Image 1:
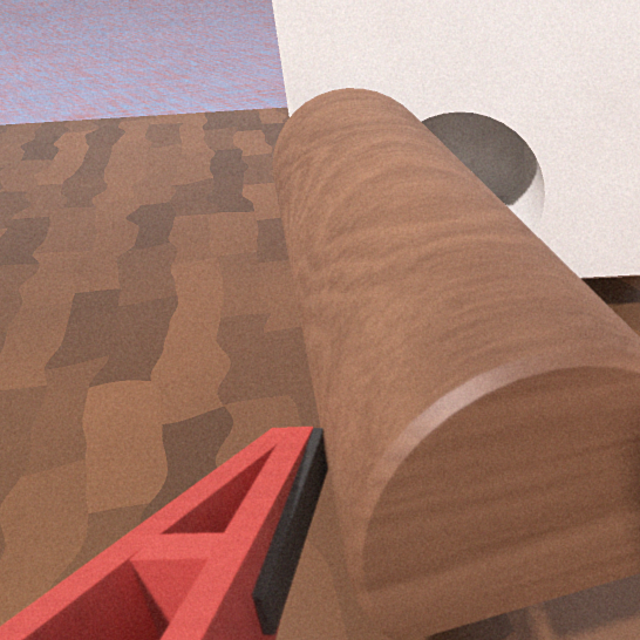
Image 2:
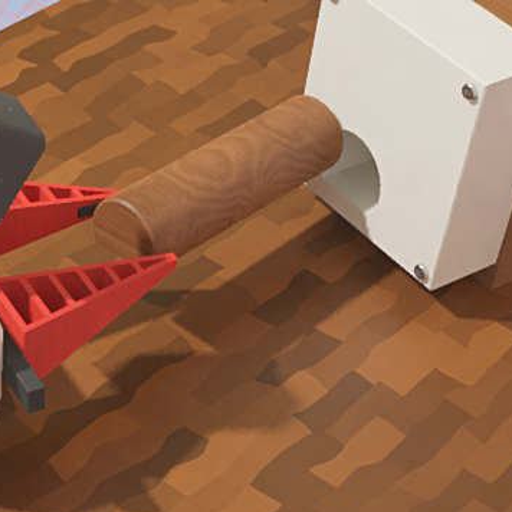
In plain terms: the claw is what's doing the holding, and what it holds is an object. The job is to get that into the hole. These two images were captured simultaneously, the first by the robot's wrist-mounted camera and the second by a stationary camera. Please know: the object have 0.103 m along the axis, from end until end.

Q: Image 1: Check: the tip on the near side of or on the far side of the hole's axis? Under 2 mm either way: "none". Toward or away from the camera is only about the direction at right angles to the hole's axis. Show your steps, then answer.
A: Image 1: tip at (356, 169), hole at (462, 197)
Image 2: tip at (312, 132), hole at (349, 173)
Let g be the gap along the axis, d the offset away from image 1's camera, and s the offset to the right in image 1
s ≈ -20.4 mm
In image 1 it looks -8.7 mm out along the axis: 0.33 g + 0.93 d + 0.19 s = -8.7
In image 2 it looks 7.6 mm out along the axis: 0.8 g + 0.46 d - 0.39 s = 7.6
Solving: g = 3.2 mm, d = -6.3 mm
Final answer: Near side

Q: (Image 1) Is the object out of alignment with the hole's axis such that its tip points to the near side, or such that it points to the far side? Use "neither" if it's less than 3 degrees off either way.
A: neither

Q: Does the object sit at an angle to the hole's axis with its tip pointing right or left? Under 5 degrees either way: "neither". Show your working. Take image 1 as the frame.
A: Tip at (356, 169)
50 mm back along its center line: (409, 267)
If it were straight, that would be at (334, 280)
The difference has a component of 75.2 px right
At about 7.63 px/mm, that's 75.2 / 7.63 = 9.9 mm
Its tail end leans asin(9.9 / 50) = 11° that way, so its tip points left
Final answer: Left
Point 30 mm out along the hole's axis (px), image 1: (473, 256)
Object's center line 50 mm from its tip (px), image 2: (225, 181)
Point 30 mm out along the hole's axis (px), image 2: (286, 197)
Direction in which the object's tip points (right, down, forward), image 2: [0.71, -0.44, 0.55]
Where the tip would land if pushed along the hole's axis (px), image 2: (318, 129)
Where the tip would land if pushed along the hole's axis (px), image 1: (357, 165)

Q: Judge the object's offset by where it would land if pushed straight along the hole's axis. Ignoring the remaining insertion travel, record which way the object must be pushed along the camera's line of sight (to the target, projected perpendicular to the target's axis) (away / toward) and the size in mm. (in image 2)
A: Toward, 9.0 mm

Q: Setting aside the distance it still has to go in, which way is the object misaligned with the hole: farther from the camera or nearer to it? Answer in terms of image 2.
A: Farther
